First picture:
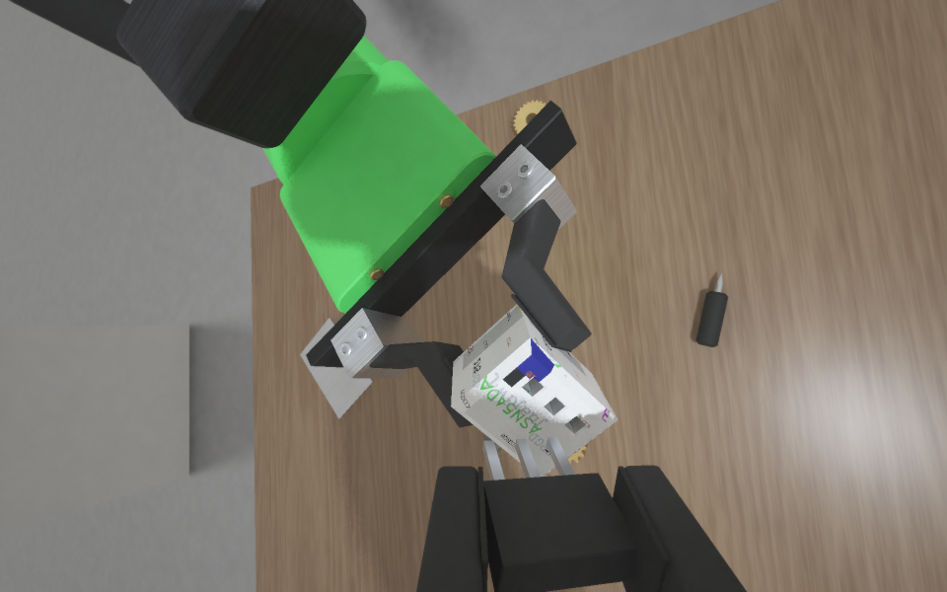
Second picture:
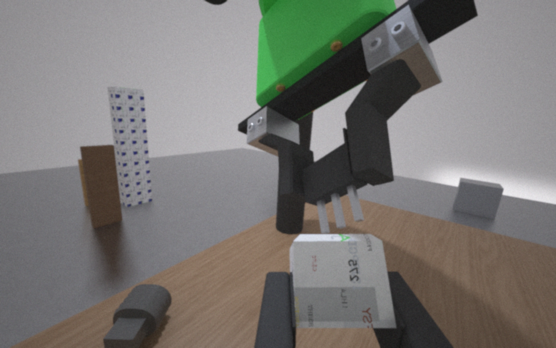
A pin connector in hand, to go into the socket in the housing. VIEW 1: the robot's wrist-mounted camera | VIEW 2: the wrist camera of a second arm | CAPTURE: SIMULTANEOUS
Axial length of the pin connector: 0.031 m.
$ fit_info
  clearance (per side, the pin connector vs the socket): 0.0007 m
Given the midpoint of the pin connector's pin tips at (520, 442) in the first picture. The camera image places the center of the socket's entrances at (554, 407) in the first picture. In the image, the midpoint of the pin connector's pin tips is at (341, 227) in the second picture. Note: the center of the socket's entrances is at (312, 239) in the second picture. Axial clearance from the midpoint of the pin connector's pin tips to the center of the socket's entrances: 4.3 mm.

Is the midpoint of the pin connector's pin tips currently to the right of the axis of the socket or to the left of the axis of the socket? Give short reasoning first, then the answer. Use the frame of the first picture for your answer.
Tip at (520, 442), socket at (554, 407)
Gap along the axis ≈ 4.3 mm
Pushed straight in, it lands at (518, 430)
Its miss has a component of 41.6 px to the left
Scale that way ≈ 4.03 px/mm
Offset = 41.6 / 4.03 = 10.3 mm
So: Left
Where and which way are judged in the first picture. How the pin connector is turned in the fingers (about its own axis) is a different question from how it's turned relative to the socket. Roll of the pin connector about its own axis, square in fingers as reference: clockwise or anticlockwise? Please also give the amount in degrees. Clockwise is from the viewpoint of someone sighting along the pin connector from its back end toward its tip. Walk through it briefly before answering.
Across its tip, its midline runs from (483, 444) to (556, 440)
Square in the fingers, that would run from (482, 447) to (556, 438)
So it's rolled about 5° clockwise
So: 5° clockwise
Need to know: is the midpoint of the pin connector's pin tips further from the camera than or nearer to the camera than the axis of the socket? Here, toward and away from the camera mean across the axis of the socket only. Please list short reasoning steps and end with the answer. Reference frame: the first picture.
The first picture: tip at (520, 442), socket at (554, 407)
The second picture: tip at (341, 227), socket at (312, 239)
Let g be the gap along the axis, d the offset away from the first picture's camera, and s the offset to the right in the first picture
s ≈ -10.3 mm
In the first picture it looks 5.3 mm out along the axis: 0.62 g + 0.79 d + 0.06 s = 5.3
In the second picture it looks 4.3 mm out along the axis: 0.99 g - 0.1 d - 0.04 s = 4.3
Solving: g = 4.3 mm, d = 4.1 mm
So: Further
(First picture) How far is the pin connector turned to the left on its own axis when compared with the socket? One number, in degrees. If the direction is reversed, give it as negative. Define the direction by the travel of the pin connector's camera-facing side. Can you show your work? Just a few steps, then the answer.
Across its tip, its midline runs from (483, 444) to (556, 440)
Matched to the socket, that would run from (494, 425) to (543, 459)
So it's rolled about 39° to the left
So: 39
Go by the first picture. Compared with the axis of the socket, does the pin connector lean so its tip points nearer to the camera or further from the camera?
Nearer
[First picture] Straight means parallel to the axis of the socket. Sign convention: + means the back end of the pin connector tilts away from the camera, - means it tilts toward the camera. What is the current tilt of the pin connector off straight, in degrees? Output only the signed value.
+7
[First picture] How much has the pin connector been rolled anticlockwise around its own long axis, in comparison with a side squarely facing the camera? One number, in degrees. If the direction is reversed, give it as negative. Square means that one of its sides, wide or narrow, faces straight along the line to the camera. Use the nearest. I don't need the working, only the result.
-24
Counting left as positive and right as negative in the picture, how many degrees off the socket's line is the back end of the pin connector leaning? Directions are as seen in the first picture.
-7°
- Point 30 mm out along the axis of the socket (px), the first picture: (591, 512)
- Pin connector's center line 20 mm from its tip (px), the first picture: (548, 518)
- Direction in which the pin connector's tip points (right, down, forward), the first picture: [-0.17, -0.41, 0.89]
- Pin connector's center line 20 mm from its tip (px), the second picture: (332, 181)
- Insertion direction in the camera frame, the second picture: [0.00, 0.93, -0.37]
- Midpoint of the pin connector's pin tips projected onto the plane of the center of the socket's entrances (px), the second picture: (342, 239)
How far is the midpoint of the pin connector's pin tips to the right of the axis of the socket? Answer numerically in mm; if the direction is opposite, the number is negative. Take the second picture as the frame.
11.1
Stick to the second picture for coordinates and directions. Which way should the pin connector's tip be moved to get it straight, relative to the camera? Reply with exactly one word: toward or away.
away
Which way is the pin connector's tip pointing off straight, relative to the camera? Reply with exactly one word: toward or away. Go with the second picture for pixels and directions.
toward
